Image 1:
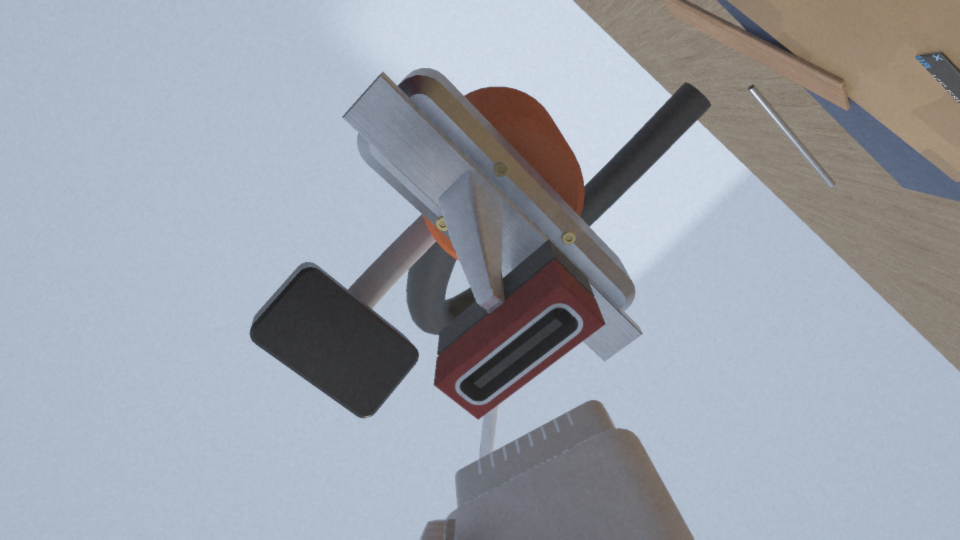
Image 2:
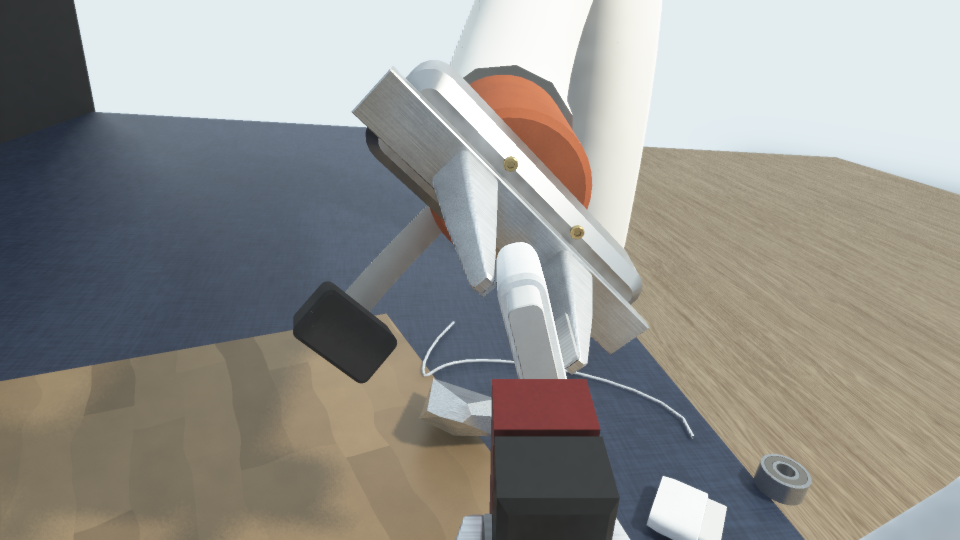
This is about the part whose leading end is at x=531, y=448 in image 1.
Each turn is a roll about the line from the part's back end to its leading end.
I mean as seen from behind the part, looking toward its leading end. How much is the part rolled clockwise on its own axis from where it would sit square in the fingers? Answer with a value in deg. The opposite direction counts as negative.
-30
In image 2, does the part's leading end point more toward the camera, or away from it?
Toward
